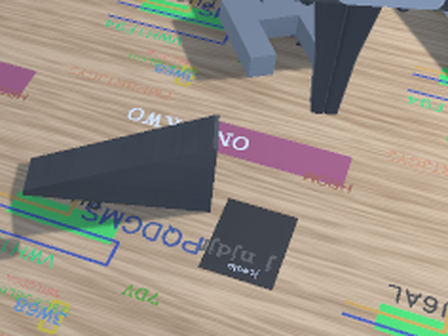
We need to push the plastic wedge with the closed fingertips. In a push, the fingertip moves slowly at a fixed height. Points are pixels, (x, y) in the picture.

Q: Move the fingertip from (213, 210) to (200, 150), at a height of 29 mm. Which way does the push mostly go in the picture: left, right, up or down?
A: up

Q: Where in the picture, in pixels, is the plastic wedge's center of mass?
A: (146, 168)

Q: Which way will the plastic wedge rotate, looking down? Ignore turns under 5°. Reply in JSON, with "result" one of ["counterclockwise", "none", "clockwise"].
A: {"result": "counterclockwise"}
